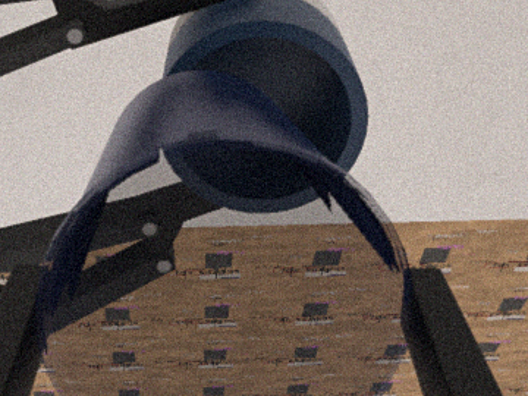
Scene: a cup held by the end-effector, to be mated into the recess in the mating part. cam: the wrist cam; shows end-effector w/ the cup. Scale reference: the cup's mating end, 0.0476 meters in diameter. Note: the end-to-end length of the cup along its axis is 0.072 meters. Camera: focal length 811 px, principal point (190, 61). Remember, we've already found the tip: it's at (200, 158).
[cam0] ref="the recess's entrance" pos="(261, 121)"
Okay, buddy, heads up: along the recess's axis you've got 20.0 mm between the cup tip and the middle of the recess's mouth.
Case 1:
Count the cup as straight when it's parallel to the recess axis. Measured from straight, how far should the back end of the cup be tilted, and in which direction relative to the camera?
5°, away from the camera
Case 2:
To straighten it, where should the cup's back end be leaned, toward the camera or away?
It should be leaned away from the camera.
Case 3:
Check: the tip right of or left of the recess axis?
Left
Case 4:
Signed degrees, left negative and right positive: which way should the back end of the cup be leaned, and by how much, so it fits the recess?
-5°
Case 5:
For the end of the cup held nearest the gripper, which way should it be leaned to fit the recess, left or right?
left
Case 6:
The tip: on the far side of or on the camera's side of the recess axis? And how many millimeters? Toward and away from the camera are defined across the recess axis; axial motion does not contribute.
1.0 mm to the far side
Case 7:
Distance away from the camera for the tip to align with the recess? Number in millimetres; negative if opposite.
-1.0
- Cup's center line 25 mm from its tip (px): (207, 200)
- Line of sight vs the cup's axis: 22°
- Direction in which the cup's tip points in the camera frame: [-0.05, -0.26, 0.96]
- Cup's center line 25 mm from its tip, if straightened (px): (197, 209)
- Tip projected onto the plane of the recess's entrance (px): (202, 125)
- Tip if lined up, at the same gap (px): (264, 154)
